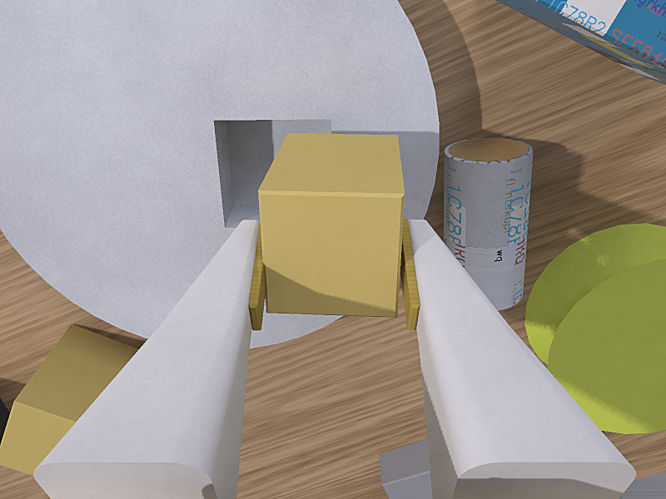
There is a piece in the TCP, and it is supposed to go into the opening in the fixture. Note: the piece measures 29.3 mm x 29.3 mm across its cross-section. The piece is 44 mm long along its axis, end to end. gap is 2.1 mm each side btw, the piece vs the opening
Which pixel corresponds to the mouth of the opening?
(275, 175)

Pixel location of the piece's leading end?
(342, 185)

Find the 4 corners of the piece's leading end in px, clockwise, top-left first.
(290, 135), (395, 136), (390, 231), (294, 229)

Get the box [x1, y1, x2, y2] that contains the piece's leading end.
[290, 135, 395, 231]

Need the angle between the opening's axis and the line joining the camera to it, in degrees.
19.6

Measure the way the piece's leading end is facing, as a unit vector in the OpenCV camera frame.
[0.07, -0.45, 0.89]

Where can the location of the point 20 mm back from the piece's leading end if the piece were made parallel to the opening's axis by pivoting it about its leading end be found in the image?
(343, 212)

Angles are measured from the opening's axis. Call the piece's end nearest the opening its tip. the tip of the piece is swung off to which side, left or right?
right

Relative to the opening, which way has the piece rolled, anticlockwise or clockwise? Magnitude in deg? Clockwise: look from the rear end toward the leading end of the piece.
0.5° clockwise

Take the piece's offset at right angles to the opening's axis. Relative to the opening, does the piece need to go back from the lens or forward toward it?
Back from the lens, 3.6 mm.

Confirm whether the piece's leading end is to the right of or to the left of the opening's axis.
Right

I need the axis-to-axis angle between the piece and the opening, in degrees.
4.0
